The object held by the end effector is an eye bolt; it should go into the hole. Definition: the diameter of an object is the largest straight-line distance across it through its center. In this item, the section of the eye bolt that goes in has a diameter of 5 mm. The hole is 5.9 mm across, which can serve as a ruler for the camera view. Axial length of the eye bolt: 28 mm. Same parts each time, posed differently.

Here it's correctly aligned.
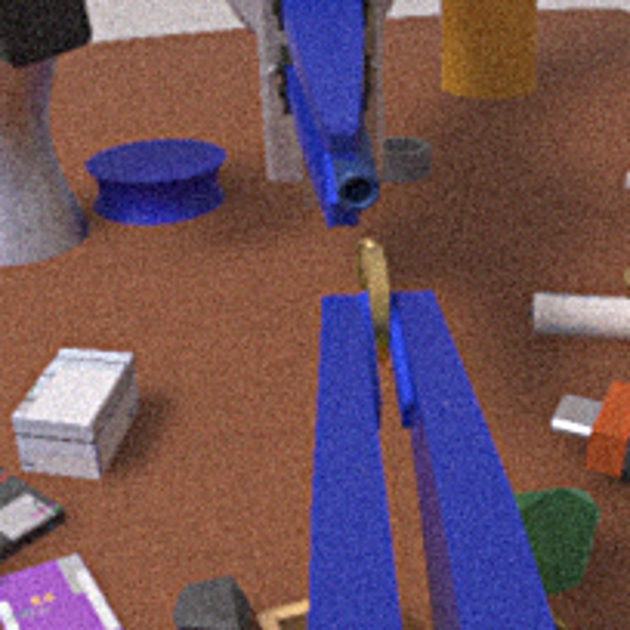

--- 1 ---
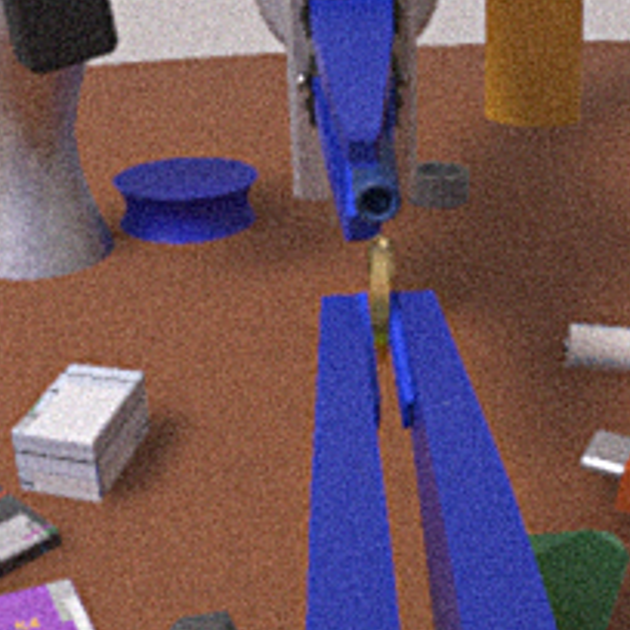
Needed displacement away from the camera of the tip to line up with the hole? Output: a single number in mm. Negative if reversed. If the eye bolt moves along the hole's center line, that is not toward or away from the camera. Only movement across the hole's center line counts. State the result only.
-4.5
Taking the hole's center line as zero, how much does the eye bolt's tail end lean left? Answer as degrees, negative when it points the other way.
3

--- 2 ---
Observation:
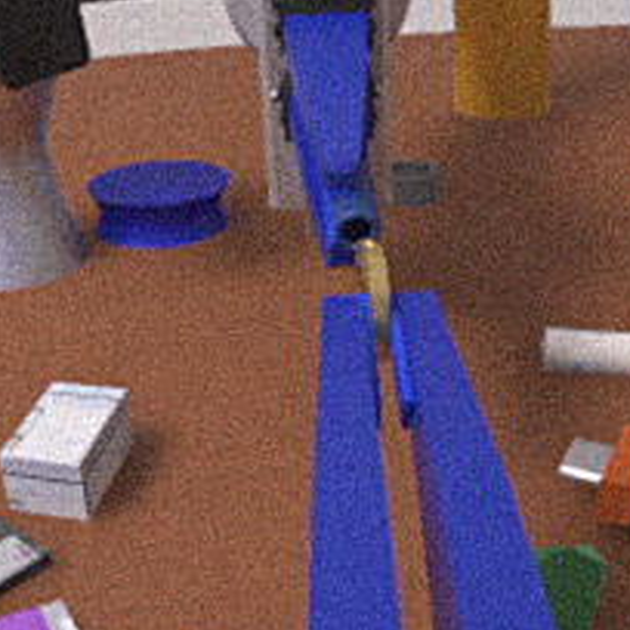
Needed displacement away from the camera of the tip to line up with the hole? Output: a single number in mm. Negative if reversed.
1.0
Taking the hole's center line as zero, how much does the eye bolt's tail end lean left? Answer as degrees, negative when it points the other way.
-1
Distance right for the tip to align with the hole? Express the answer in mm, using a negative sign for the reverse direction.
-1.5

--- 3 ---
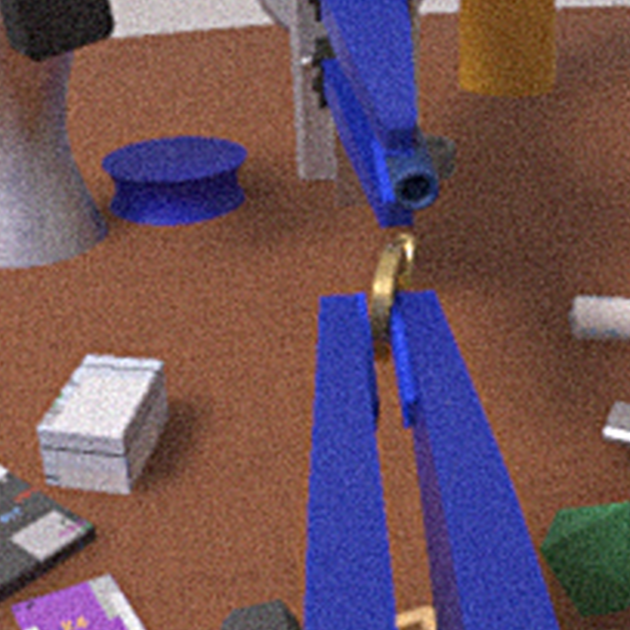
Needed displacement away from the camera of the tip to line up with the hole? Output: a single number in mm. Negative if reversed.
-4.1
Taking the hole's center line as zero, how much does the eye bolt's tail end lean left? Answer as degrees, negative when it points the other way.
17
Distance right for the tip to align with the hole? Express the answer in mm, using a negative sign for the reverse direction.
4.3

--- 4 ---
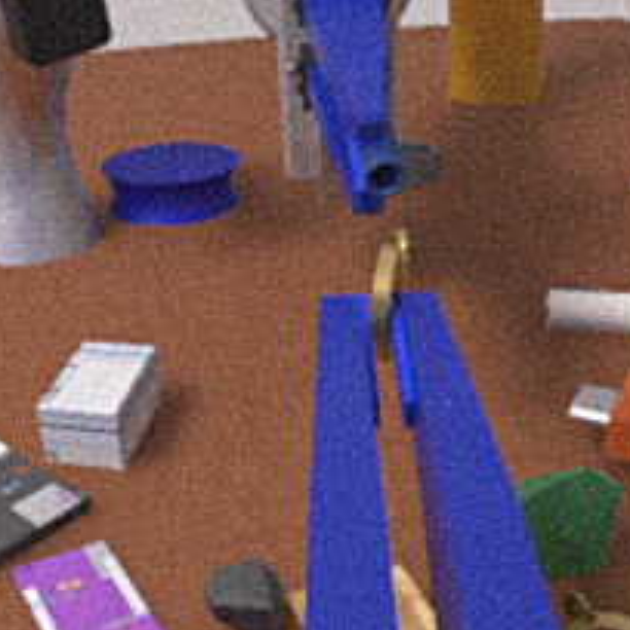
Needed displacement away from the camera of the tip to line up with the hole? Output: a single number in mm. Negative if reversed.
2.1
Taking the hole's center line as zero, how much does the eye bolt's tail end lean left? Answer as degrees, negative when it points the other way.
16
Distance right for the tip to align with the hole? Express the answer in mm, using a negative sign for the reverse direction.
-0.5

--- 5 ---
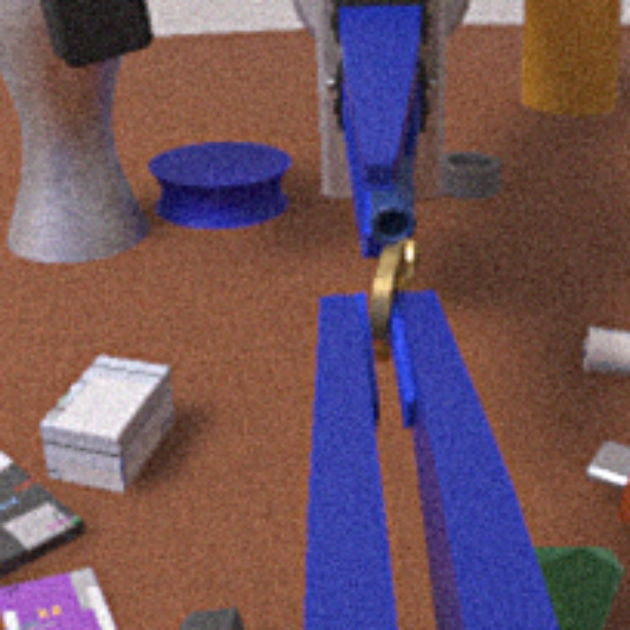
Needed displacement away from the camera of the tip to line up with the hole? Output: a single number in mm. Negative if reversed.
2.0
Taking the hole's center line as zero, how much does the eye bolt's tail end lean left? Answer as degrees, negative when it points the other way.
11
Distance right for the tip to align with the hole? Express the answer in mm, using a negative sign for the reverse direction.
-2.9
